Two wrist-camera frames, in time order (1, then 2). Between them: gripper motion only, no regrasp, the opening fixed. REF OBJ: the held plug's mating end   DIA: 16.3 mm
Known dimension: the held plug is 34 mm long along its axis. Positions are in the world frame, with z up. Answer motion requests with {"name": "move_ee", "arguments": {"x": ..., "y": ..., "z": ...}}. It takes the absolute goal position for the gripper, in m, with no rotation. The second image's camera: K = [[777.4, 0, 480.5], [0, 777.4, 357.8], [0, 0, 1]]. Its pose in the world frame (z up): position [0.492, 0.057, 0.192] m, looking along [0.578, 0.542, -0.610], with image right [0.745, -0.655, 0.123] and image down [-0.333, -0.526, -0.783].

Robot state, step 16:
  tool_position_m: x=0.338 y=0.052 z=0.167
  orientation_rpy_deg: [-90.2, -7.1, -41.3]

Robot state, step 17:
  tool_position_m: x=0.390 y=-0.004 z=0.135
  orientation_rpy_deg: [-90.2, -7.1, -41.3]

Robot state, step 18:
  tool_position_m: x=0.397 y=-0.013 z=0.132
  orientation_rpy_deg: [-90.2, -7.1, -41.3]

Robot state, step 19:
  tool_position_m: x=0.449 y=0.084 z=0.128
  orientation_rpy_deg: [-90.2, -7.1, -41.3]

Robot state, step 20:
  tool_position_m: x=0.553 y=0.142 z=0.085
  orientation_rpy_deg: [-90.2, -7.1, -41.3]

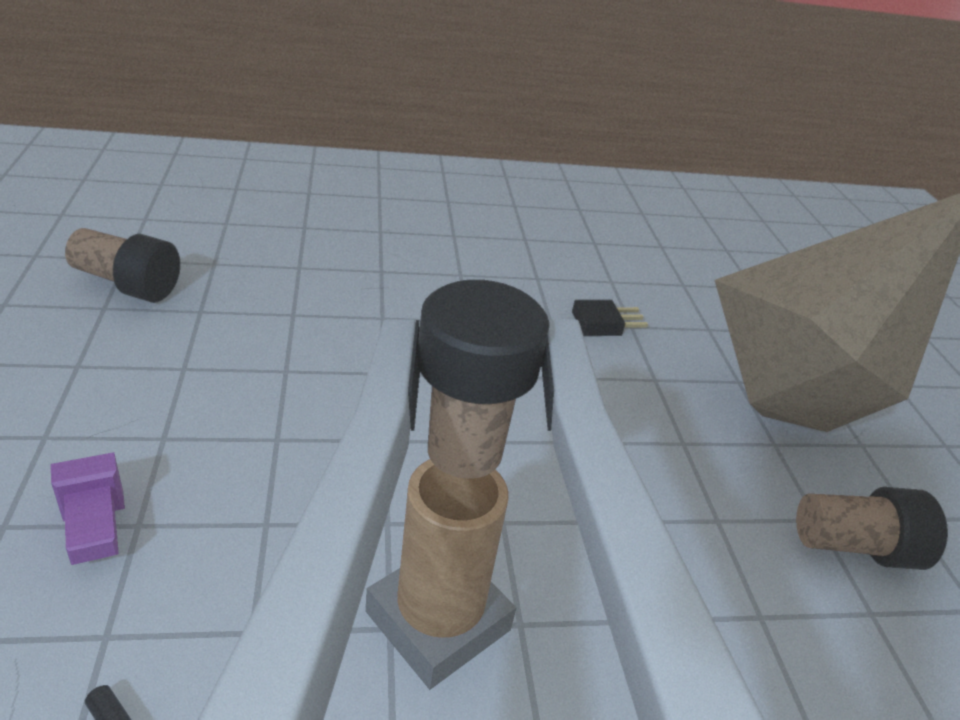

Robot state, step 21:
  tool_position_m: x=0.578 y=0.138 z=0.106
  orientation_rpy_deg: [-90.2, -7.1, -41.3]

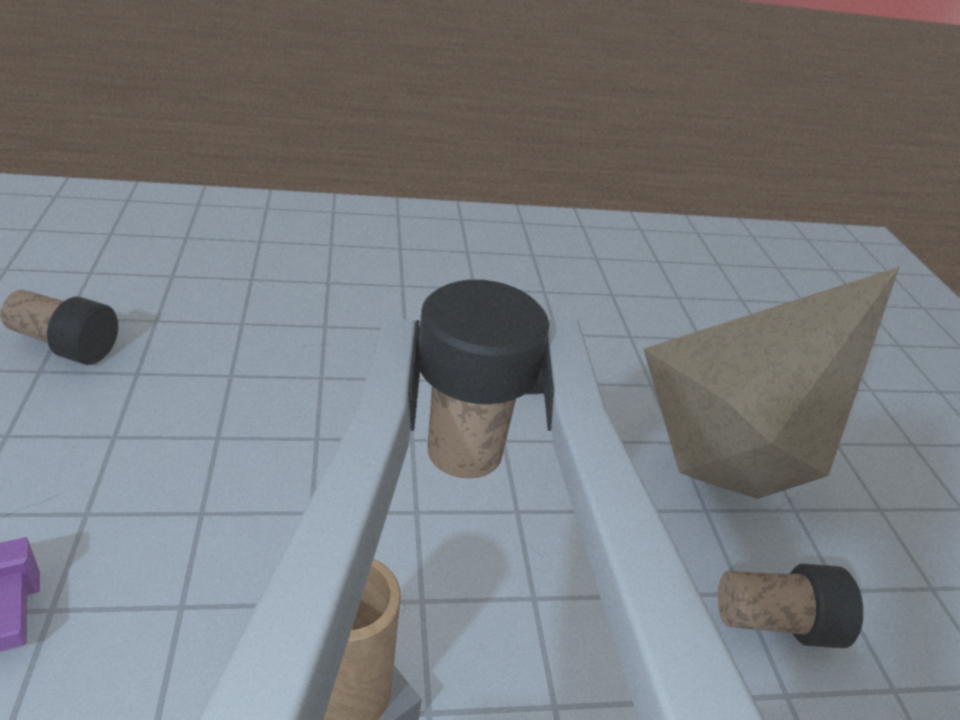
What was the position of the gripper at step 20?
x=0.553 y=0.142 z=0.085
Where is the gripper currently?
x=0.578 y=0.138 z=0.106
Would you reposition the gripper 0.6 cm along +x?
{"name": "move_ee", "arguments": {"x": 0.584, "y": 0.138, "z": 0.106}}
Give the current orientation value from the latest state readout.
[-90.2, -7.1, -41.3]
